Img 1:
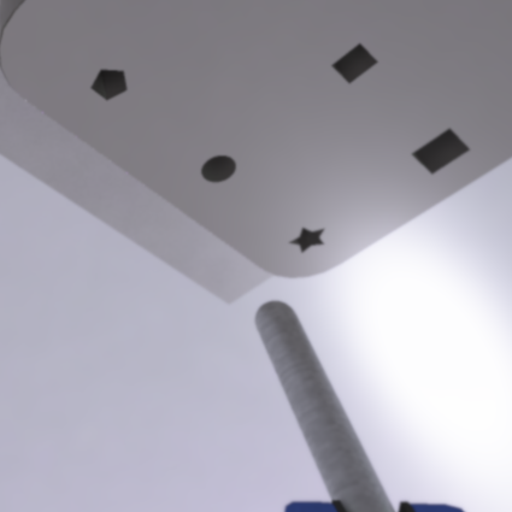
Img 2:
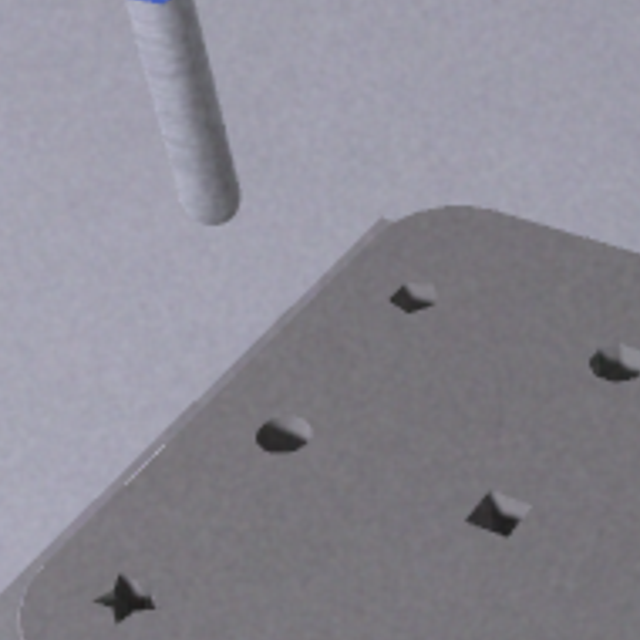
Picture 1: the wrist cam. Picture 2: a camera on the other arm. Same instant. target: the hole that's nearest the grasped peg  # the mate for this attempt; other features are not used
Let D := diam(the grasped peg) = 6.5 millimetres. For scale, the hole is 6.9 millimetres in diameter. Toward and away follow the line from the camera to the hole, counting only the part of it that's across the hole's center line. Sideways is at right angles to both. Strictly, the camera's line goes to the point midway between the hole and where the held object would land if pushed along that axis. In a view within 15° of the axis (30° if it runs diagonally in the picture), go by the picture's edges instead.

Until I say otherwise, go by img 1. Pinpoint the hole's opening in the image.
(218, 169)
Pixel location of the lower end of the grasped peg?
(268, 305)
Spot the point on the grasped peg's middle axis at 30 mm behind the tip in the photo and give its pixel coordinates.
(357, 495)
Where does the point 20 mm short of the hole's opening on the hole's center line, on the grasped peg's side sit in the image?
(247, 240)
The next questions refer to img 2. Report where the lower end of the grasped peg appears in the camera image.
(216, 218)
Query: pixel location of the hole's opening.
(283, 434)
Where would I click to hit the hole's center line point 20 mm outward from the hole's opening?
(255, 305)
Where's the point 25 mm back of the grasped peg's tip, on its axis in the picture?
(164, 16)
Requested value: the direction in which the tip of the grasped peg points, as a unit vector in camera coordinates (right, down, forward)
[0.03, 0.61, 0.79]
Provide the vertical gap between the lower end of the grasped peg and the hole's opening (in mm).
32.6 mm
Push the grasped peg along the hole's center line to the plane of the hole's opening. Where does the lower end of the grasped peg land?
(267, 439)
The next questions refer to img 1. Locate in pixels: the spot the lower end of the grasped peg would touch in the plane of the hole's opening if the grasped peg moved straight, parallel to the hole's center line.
(218, 177)
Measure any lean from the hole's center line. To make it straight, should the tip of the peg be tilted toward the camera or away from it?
The tip should be tilted 3° away from the camera.
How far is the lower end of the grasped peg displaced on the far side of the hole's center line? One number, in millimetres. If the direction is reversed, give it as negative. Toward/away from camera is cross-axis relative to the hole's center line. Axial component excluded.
2.1
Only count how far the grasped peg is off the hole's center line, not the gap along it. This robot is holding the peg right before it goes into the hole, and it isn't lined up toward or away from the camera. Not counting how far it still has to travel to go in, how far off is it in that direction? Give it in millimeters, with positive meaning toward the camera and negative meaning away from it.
-2.1 mm
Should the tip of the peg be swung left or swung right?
It should be swung right.
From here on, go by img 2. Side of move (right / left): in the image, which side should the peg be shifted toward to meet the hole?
Right
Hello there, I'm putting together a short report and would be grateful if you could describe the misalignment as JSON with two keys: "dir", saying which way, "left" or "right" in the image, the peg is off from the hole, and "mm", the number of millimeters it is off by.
{"dir": "left", "mm": 2.1}
